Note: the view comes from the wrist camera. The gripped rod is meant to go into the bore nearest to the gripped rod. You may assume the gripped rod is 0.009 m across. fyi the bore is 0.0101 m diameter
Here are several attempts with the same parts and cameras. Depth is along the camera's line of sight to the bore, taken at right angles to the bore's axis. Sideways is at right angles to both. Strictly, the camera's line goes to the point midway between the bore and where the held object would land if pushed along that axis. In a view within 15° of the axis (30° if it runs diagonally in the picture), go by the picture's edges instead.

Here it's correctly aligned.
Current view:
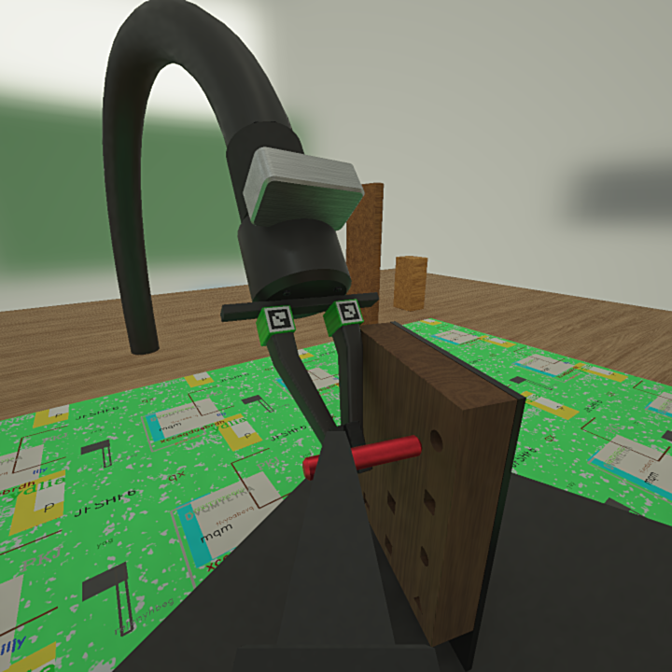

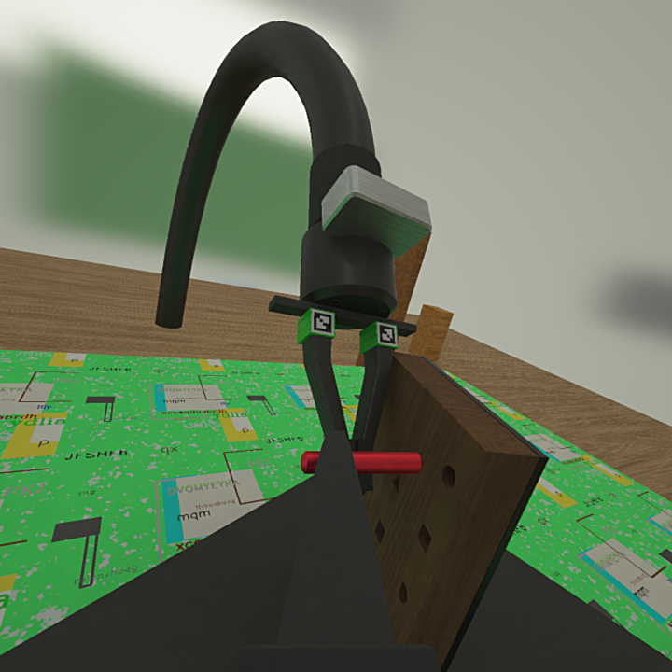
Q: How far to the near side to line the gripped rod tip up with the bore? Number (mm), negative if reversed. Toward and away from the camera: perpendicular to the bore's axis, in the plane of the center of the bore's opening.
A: -3
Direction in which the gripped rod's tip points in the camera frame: [0.97, 0.09, 0.23]

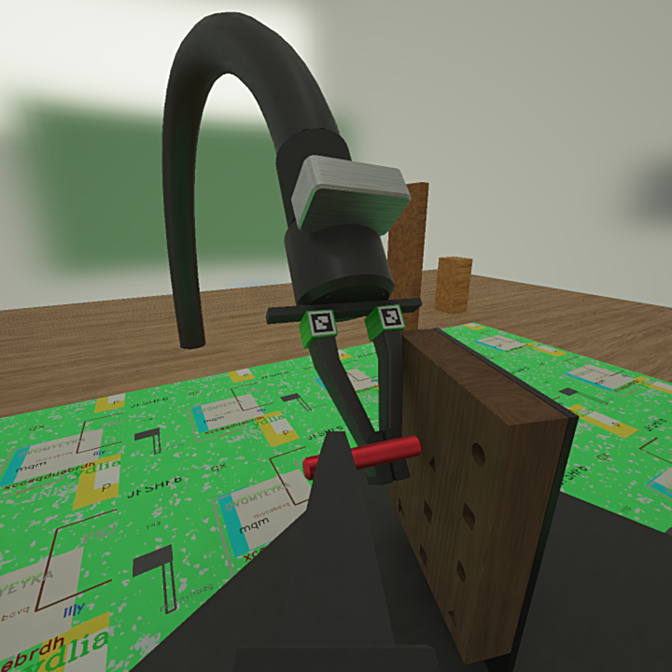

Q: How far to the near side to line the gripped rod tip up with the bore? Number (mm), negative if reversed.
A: 4
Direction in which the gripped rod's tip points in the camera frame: [0.95, -0.10, 0.29]

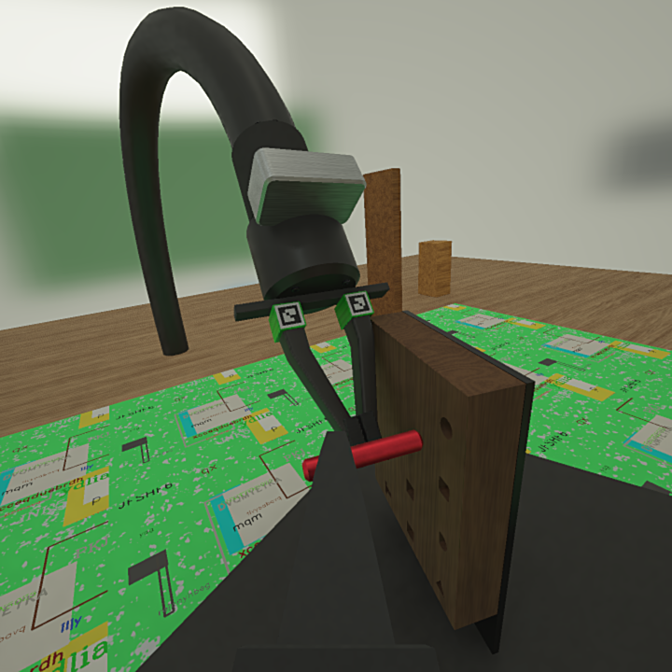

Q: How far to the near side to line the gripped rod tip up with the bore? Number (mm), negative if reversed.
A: -2
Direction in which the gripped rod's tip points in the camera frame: [0.96, -0.18, 0.23]

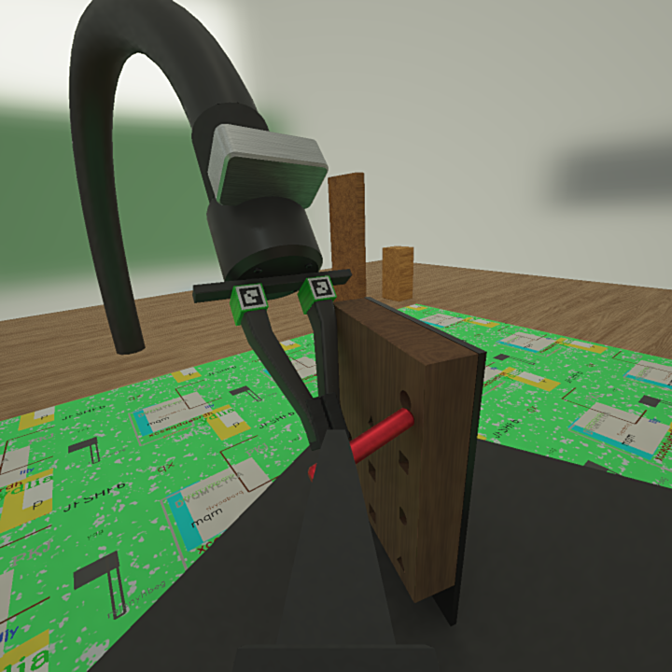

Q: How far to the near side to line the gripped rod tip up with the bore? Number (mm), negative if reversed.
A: -2
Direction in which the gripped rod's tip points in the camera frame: [0.83, -0.41, 0.39]

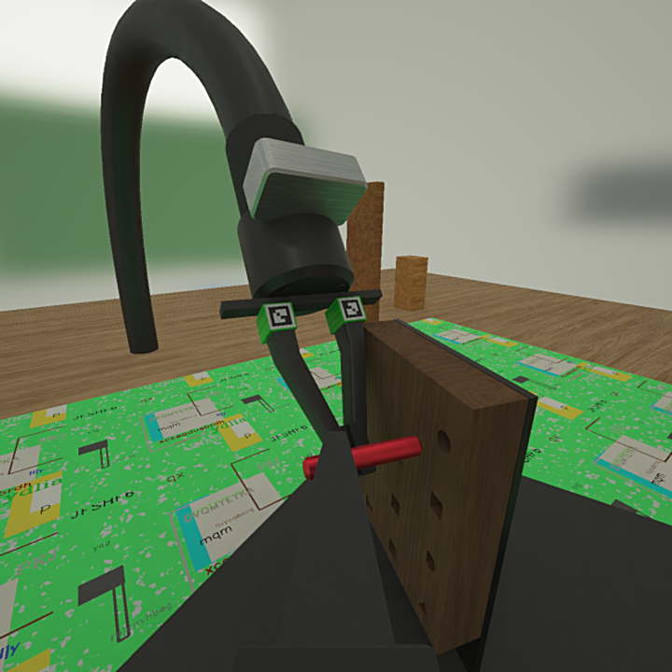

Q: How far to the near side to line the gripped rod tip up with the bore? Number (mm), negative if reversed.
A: 6
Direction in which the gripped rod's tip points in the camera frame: [0.95, -0.10, 0.29]

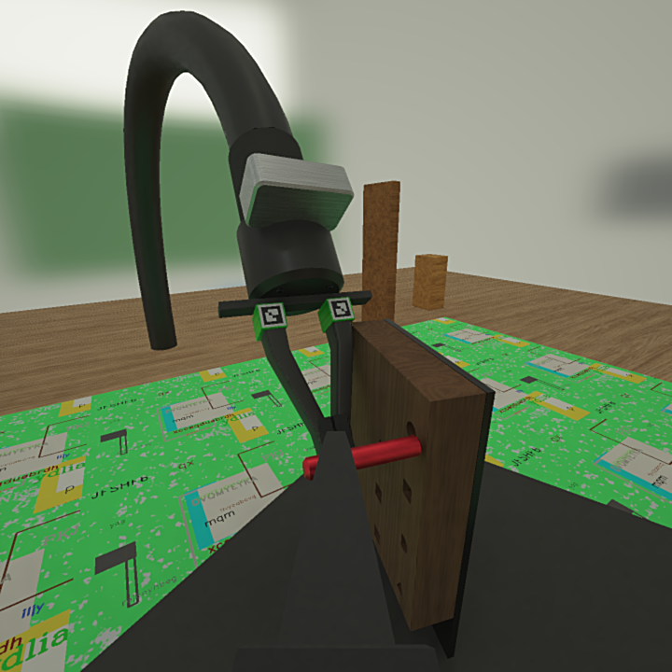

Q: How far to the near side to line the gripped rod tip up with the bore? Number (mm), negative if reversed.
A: -8
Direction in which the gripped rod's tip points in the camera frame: [0.95, -0.10, 0.29]

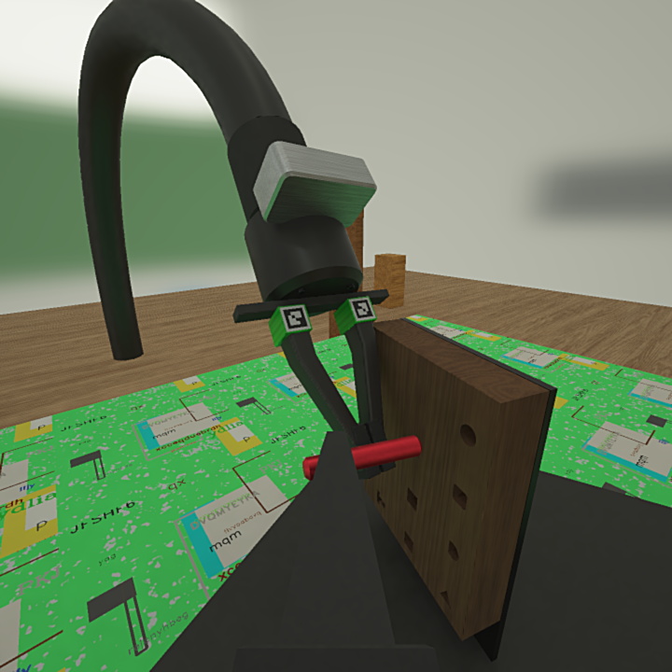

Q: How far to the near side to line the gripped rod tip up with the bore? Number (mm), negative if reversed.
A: 5
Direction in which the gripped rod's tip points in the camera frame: [0.95, -0.10, 0.29]
